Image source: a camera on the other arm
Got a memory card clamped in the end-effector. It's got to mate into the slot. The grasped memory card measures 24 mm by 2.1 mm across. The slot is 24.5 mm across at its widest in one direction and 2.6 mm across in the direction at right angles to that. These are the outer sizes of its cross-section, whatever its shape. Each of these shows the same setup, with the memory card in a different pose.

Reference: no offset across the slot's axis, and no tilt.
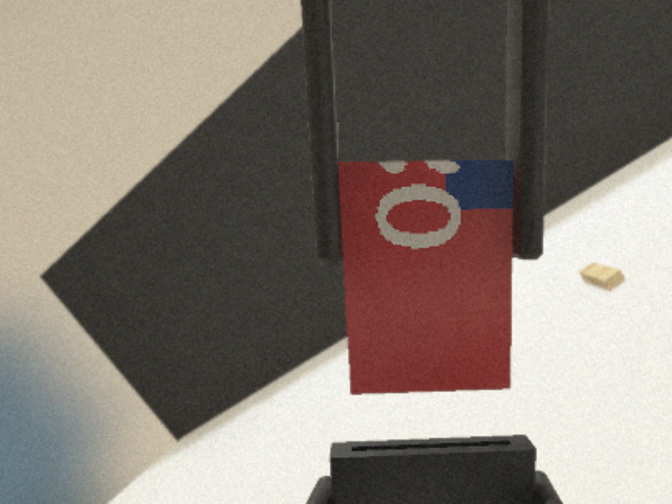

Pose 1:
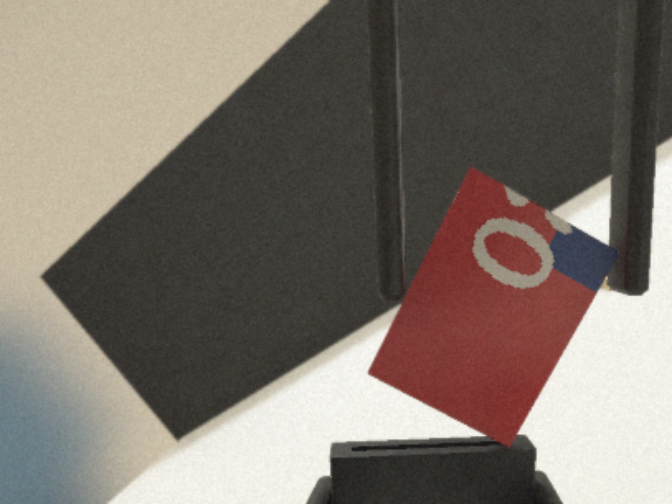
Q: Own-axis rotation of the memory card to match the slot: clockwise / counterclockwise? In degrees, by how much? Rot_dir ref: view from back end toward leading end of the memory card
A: counterclockwise, 5°
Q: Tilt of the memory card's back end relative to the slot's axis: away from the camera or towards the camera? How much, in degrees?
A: away, 2°
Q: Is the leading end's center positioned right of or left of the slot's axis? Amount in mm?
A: right, 1 mm
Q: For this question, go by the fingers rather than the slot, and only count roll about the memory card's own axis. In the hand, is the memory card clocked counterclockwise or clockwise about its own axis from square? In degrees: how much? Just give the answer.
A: 0°
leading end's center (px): (438, 410)
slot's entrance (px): (431, 445)
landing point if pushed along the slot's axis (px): (439, 448)

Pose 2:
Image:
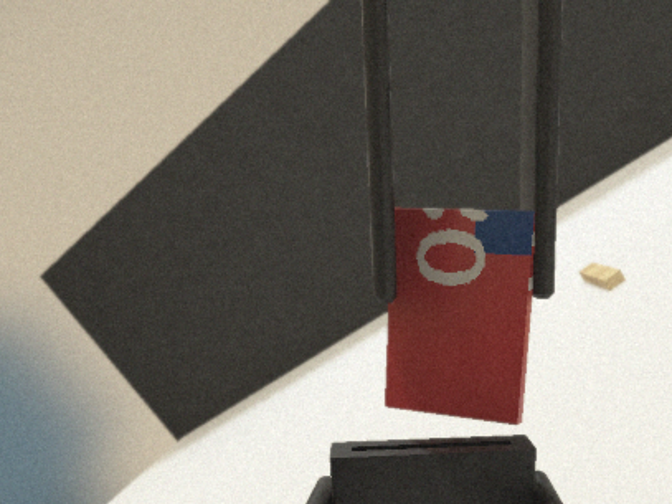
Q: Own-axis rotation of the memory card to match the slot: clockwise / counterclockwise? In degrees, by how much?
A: counterclockwise, 31°
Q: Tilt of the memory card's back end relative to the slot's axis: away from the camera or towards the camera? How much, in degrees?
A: away, 4°
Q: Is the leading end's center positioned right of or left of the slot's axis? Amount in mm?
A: right, 3 mm
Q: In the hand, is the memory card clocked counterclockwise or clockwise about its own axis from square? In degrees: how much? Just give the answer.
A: clockwise, 31°
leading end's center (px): (451, 415)
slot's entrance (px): (431, 445)
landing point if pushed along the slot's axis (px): (451, 429)

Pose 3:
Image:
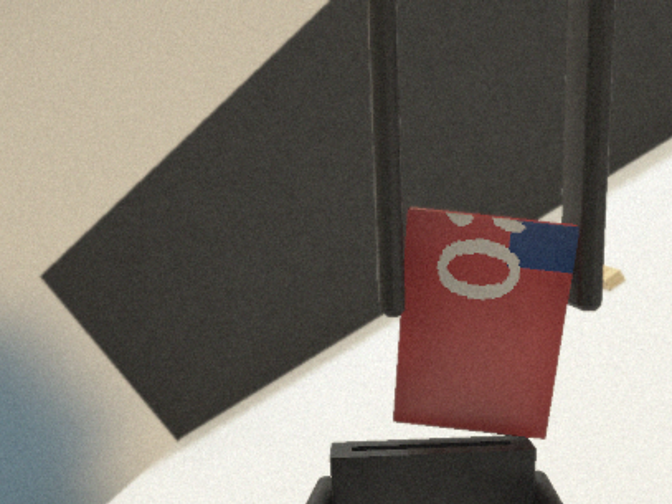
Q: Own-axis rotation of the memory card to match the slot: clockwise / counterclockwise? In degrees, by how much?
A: counterclockwise, 9°
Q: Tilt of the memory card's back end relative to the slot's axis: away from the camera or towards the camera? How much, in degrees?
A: towards, 8°
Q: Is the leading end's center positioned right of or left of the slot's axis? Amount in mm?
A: right, 6 mm
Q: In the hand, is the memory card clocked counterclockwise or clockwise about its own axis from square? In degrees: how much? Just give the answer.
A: clockwise, 10°
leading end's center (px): (469, 428)
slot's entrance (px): (431, 445)
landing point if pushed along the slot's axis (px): (469, 439)

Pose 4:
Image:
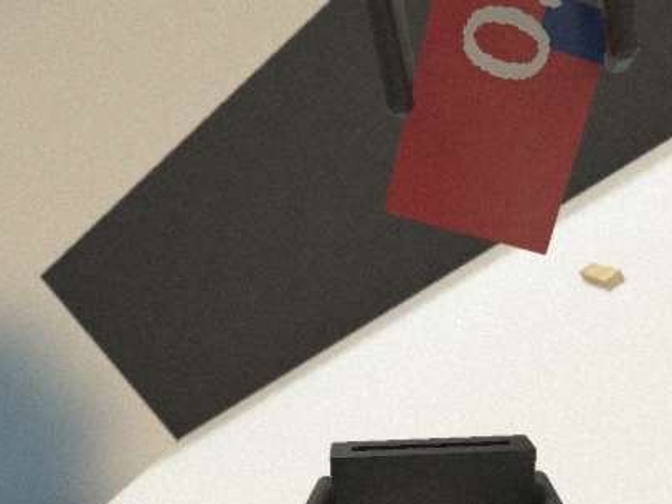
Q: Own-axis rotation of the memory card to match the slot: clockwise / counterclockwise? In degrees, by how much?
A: counterclockwise, 2°
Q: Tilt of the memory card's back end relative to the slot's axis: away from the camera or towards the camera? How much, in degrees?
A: away, 1°
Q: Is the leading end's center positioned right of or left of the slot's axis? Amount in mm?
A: right, 5 mm
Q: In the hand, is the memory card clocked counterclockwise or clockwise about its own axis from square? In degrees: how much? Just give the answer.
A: counterclockwise, 12°
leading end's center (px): (465, 233)
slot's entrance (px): (431, 445)
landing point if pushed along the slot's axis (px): (467, 441)

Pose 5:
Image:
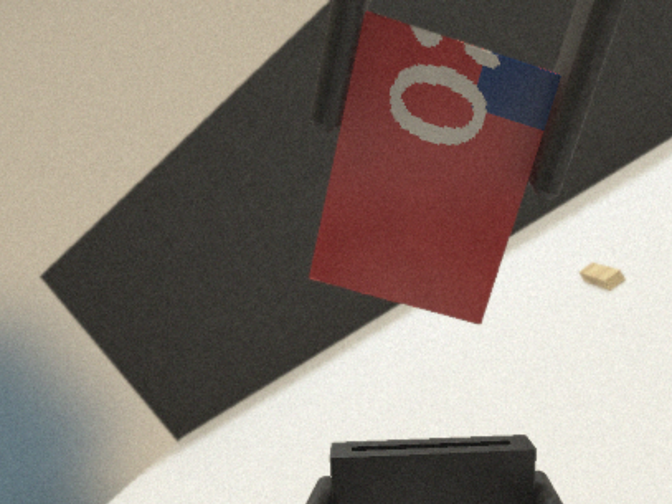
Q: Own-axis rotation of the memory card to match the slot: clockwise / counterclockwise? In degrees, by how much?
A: counterclockwise, 2°
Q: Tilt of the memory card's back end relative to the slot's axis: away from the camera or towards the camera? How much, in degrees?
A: towards, 11°
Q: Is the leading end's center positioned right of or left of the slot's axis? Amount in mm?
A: left, 5 mm
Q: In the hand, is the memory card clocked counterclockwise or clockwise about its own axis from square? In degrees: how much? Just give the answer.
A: 0°
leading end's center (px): (396, 300)
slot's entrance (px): (431, 445)
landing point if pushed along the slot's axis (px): (401, 459)

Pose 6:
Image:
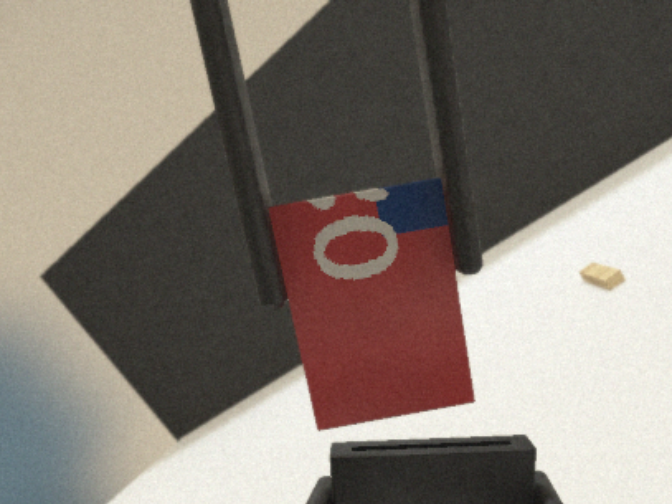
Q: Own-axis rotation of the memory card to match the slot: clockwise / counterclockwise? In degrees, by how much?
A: 0°
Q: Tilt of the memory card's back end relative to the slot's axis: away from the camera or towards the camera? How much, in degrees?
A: 0°
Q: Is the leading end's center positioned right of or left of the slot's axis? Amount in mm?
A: left, 5 mm
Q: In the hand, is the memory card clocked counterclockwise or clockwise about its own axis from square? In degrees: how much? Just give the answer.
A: 0°
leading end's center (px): (396, 415)
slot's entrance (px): (431, 445)
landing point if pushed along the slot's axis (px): (397, 447)

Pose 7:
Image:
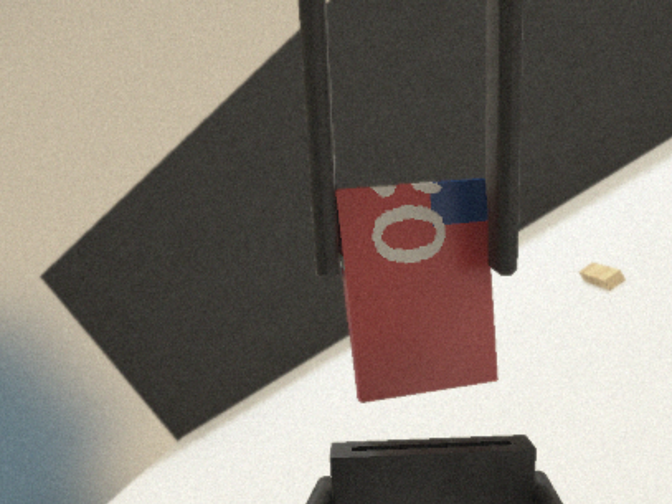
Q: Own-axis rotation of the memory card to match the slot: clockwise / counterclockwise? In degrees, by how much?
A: clockwise, 16°
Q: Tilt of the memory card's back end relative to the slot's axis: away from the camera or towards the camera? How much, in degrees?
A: 0°
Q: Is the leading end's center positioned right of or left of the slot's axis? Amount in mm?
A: 0 mm
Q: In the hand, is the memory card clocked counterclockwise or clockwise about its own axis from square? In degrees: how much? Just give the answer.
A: counterclockwise, 16°
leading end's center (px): (429, 391)
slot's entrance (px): (431, 445)
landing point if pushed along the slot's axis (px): (430, 427)
